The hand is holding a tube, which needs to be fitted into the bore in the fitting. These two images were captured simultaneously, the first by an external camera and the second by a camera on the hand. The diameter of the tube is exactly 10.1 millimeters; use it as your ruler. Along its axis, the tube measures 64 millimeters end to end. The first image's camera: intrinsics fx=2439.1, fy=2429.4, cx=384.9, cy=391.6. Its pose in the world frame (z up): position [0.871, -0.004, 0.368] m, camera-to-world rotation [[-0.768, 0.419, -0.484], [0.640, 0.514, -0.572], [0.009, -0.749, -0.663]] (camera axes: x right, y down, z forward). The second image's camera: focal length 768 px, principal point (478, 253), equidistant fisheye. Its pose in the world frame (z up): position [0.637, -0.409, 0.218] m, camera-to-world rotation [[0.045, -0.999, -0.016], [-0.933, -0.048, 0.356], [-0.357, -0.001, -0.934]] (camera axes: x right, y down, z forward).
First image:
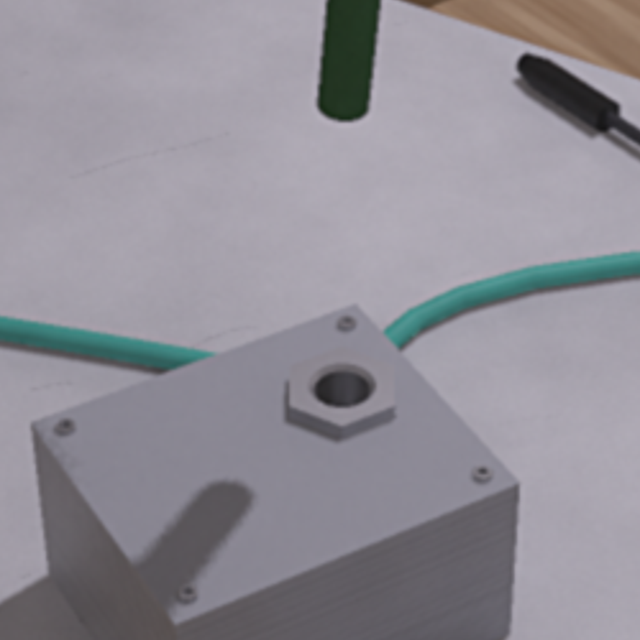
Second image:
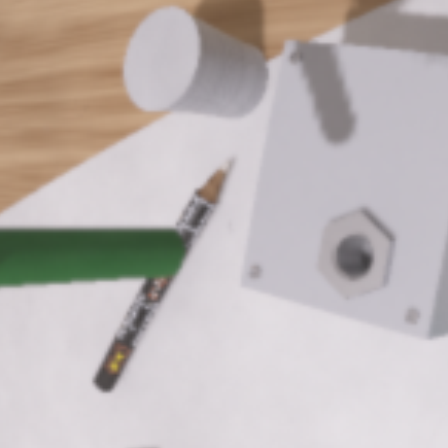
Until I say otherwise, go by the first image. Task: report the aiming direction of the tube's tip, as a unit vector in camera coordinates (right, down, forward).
[-0.09, 0.71, 0.70]
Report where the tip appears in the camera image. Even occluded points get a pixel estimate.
(343, 105)
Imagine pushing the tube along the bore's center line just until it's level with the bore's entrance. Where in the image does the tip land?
(343, 390)
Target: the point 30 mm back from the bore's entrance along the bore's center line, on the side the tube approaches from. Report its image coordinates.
(341, 273)
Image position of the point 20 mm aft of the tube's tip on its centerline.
(351, 19)
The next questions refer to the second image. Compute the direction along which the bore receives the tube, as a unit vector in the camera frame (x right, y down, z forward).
[0.36, 0.00, 0.93]
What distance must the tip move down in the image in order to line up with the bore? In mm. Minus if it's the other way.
0.8
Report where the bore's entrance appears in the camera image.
(352, 255)
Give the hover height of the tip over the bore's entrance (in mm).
71.8 mm
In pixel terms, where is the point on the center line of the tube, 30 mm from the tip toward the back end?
(43, 256)
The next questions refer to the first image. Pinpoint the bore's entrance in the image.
(342, 385)
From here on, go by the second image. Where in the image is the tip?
(168, 252)
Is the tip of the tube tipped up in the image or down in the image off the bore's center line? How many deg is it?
Up, 2°
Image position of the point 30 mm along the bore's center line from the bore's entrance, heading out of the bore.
(290, 255)
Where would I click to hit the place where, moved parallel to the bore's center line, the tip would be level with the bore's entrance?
(347, 252)
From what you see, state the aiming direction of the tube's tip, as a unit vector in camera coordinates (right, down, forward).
[0.44, -0.03, 0.90]
